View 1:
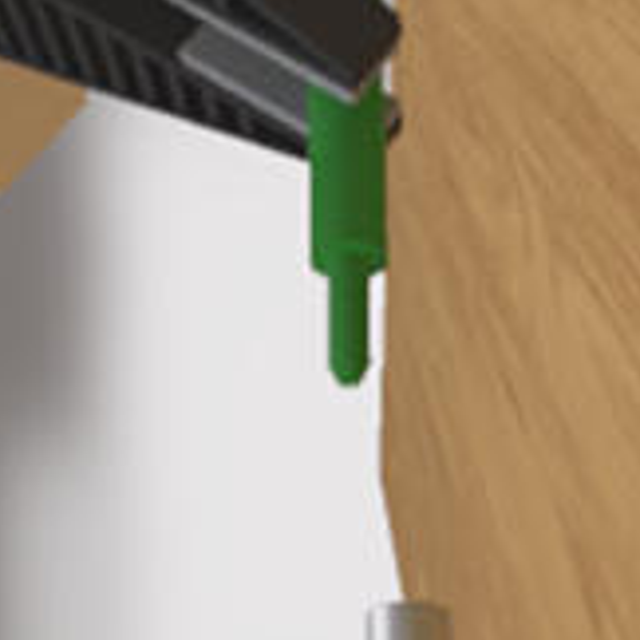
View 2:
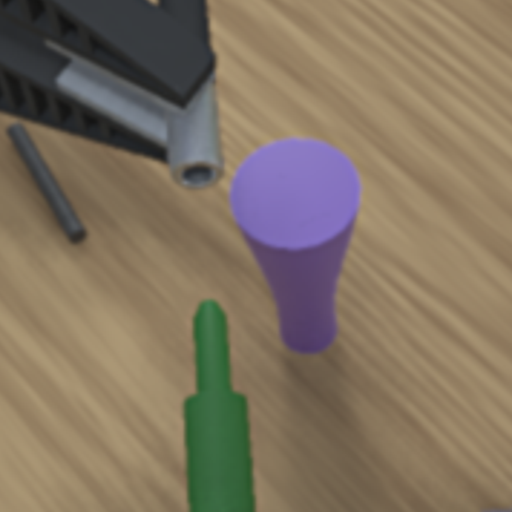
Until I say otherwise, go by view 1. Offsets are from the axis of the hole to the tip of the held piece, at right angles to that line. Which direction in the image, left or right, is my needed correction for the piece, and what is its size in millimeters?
Right, 5 mm
